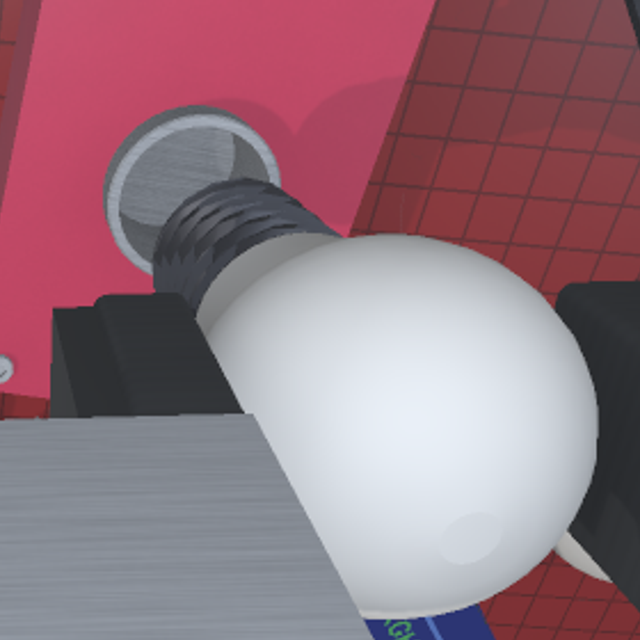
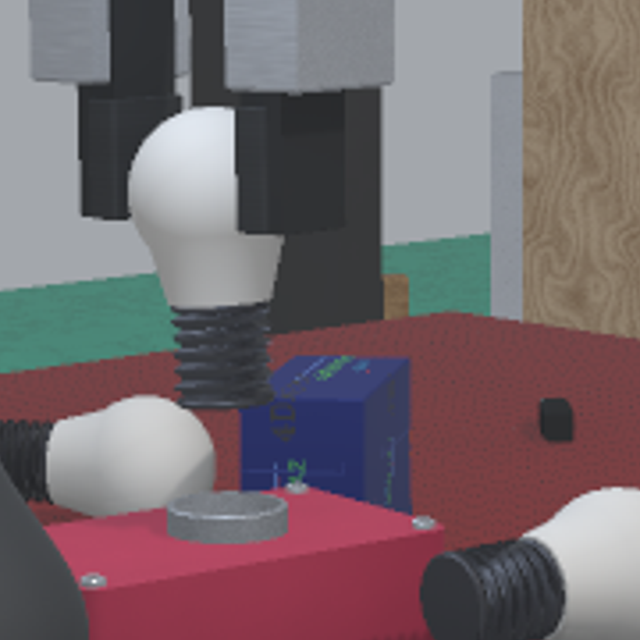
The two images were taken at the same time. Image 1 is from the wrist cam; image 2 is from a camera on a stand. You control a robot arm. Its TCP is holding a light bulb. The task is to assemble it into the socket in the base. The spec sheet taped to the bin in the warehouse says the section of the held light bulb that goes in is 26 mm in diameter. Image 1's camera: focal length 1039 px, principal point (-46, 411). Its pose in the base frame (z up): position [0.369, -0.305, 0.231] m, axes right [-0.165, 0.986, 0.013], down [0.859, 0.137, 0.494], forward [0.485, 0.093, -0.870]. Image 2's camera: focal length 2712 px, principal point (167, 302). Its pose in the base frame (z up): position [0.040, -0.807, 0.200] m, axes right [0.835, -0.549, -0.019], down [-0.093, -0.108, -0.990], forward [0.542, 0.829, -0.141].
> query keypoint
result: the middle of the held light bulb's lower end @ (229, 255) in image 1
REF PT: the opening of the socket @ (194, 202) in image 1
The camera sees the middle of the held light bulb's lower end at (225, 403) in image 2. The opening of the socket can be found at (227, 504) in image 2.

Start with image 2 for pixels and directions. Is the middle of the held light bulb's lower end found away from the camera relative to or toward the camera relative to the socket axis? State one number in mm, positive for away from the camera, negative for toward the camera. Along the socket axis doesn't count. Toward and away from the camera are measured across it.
+0.1

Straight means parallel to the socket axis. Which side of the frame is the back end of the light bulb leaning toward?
Left

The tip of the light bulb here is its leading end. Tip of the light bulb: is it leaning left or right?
Right.

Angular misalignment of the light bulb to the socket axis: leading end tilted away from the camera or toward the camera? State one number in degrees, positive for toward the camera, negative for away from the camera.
+2.4

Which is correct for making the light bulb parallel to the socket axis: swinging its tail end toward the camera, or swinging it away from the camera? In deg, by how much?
toward, 2.4 degrees

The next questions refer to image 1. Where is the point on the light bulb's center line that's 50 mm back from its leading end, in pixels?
(362, 411)

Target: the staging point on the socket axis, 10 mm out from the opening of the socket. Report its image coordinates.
(207, 221)

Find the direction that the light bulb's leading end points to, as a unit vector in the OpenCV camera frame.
[-0.07, -0.49, 0.87]

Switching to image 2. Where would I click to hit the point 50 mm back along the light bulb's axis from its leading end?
(213, 205)

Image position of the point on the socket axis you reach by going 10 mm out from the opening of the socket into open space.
(226, 465)

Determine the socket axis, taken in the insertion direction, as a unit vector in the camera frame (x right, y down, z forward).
[0.02, 0.99, 0.14]

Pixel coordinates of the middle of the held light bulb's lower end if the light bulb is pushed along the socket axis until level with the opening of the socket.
(227, 503)

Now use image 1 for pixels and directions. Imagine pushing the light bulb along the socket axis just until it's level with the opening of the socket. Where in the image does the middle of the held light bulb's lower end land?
(194, 202)

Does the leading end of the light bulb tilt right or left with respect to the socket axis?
left

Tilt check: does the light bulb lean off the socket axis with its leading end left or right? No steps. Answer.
left

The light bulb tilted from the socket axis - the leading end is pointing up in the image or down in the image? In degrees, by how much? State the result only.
down, 0.2 degrees
